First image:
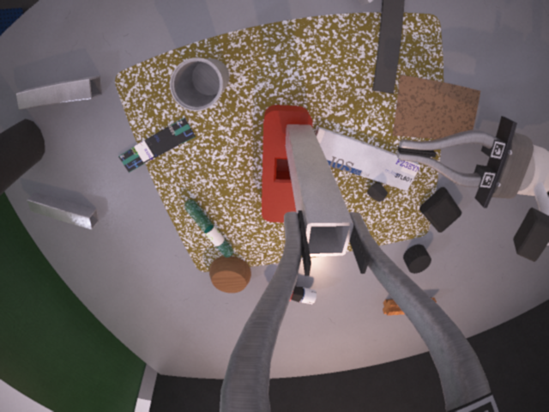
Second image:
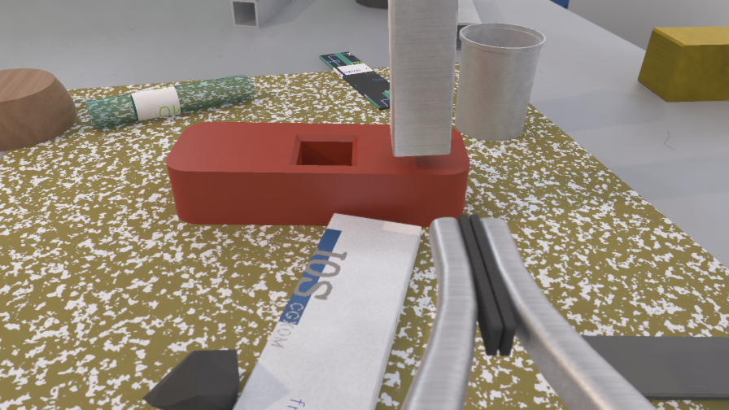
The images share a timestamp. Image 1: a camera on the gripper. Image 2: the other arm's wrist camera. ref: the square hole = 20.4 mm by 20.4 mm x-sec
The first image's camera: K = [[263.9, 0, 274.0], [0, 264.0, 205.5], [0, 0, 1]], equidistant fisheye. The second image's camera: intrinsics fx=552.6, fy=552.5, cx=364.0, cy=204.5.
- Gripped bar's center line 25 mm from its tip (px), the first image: (302, 149)
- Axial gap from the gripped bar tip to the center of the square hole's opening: 7 mm
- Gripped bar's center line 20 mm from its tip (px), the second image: (420, 89)
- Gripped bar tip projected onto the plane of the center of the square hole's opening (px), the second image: (417, 158)
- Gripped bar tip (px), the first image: (298, 136)
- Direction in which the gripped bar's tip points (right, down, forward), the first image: [-0.03, -0.60, 0.80]
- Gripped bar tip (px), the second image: (419, 141)
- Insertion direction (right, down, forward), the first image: [-0.01, -0.56, 0.83]
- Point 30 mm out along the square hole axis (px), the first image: (289, 187)
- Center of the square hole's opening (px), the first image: (287, 170)
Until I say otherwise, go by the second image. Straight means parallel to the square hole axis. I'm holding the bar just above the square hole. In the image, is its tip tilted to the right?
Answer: Yes
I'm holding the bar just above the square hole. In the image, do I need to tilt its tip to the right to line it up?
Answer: No
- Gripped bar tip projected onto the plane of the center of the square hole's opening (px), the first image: (297, 133)
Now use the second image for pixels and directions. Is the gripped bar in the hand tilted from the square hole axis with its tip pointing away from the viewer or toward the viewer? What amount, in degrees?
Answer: 2 degrees away
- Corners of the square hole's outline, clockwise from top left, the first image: (276, 159), (300, 160), (298, 181), (275, 180)
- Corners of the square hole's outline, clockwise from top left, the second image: (300, 136), (352, 137), (351, 163), (295, 162)
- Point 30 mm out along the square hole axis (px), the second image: (323, 72)
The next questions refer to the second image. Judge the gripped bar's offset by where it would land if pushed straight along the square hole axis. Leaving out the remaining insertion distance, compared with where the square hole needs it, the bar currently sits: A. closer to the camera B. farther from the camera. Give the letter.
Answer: A
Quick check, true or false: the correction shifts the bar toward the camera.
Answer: False
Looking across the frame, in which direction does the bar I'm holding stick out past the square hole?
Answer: To the right.
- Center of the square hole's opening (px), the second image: (325, 149)
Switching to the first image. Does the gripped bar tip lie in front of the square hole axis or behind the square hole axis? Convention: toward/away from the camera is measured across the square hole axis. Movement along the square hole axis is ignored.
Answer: In front
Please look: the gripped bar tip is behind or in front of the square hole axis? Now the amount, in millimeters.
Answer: 32 mm in front
